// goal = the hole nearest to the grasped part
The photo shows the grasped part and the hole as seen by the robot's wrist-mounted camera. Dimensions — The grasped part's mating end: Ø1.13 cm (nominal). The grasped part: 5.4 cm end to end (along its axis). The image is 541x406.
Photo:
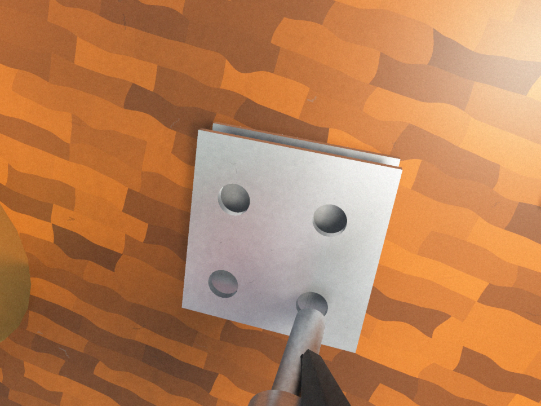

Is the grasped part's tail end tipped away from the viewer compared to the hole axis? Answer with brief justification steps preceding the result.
If it were straight, the grasped part would be seen about 33° from end-on
It's seen about 39° from end-on
Its tail end leans 39 - 33 = 6° away from the viewer, so its leading end points toward the viewer
=> Yes
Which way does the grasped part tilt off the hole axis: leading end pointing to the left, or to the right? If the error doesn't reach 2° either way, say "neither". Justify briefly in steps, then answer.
Leading end at [311, 319]
30 mm back along its center line: [293, 379]
If it were straight, that would be at [297, 372]
The difference has a component of 2.4 px to the left
At about 3.26 px/mm, that's 2.4 / 3.26 = 0.7 mm
Its tail end leans asin(0.7 / 30) = 1° that way, so its leading end points to the right
=> neither
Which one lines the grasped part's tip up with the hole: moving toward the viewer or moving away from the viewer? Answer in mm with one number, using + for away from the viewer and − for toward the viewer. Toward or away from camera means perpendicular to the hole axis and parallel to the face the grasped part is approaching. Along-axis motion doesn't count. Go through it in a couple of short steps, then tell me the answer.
Leading end at [311, 319], hole at [311, 306]
Gap along the axis ≈ 8.4 mm
Pushed straight in, it lands at [313, 307]
Its miss has a component of 1.0 px away from the viewer
Scale that way ≈ 2.24 px/mm
Offset = 1.0 / 2.24 = 0.4 mm
=> -0.4
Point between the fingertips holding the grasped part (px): [290, 377]
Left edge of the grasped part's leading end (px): [297, 315]
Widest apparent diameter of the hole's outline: 33 px
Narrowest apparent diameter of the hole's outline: 28 px
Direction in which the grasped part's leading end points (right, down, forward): [0.26, -0.40, 0.88]
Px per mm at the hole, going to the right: 2.6
